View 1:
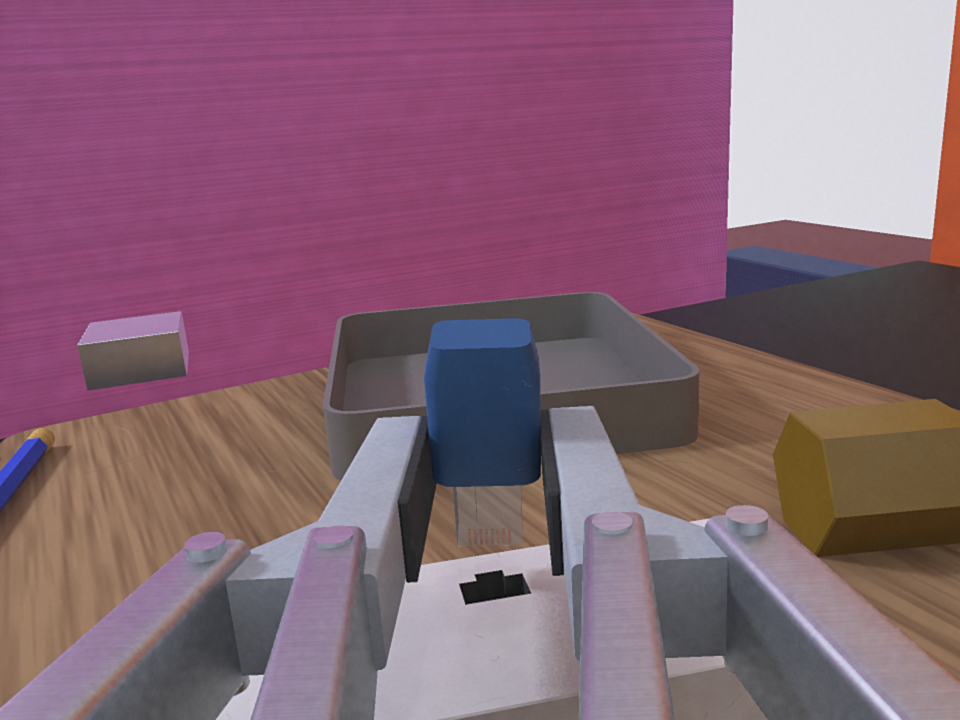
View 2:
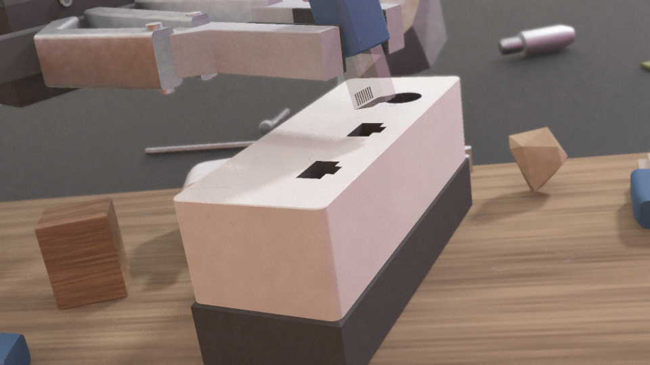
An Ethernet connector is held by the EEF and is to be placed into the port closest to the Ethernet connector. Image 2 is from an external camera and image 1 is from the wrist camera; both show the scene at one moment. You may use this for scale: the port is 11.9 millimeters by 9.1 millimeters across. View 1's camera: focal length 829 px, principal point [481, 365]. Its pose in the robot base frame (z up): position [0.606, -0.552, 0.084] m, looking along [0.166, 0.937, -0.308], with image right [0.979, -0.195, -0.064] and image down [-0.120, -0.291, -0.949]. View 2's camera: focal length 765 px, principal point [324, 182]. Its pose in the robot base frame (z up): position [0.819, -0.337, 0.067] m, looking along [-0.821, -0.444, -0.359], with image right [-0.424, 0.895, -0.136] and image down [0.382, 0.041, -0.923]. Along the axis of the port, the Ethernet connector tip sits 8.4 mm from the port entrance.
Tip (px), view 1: [490, 534]
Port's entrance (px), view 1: [494, 588]
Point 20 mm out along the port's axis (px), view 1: [487, 487]
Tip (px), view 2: [375, 101]
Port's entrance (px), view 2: [365, 129]
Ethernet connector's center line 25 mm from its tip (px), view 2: [348, 14]
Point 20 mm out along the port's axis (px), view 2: [356, 61]
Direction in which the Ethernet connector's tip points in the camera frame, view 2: [0.31, 0.92, 0.25]
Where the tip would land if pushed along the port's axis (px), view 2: [378, 130]
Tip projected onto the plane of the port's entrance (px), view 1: [493, 574]

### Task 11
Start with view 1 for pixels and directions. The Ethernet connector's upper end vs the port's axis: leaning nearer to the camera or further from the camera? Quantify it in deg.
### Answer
Nearer, 11.7°

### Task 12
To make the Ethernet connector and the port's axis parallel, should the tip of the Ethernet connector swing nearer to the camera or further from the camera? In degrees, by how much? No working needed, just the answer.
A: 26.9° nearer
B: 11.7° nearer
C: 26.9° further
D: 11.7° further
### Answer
B

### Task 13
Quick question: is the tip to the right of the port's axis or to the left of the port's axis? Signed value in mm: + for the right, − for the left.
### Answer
-0.1

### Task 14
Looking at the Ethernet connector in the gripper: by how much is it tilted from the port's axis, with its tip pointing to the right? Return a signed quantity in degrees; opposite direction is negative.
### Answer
-0.9

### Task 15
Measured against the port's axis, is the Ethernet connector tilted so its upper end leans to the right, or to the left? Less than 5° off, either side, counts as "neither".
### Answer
neither

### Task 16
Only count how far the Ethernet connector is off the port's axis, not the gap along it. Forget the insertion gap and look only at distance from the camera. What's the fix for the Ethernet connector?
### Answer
Move it toward the camera.

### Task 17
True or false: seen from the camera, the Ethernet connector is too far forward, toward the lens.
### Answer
False

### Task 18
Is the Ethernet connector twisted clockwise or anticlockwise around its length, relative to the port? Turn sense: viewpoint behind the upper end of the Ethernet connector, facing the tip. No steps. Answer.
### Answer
Clockwise

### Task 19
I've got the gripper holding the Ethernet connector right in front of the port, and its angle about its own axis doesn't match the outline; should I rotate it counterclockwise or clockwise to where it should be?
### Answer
Rotate it 12.8° counterclockwise.

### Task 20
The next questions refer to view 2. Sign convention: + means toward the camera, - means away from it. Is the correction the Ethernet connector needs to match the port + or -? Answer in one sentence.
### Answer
The correction is -.

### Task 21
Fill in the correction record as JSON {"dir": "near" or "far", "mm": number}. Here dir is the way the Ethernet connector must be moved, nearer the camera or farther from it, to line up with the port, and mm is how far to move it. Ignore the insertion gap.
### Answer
{"dir": "far", "mm": 2.4}

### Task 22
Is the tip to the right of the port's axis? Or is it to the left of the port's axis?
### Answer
Right

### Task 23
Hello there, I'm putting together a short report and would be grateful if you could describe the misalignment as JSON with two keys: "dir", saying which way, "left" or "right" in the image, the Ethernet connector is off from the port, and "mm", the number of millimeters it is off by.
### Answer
{"dir": "right", "mm": 3.8}
